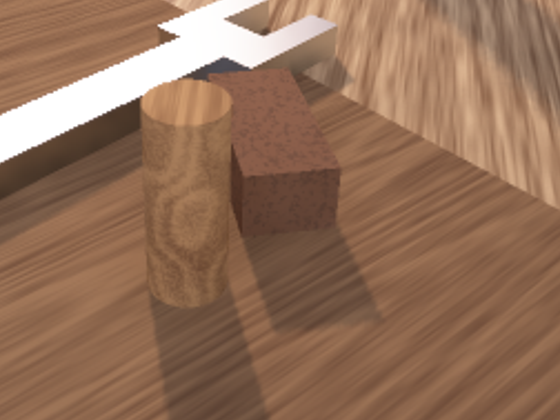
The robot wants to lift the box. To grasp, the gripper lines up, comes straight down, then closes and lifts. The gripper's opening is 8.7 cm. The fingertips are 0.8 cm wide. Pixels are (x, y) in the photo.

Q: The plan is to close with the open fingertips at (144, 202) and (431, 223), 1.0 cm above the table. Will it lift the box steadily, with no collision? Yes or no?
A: No
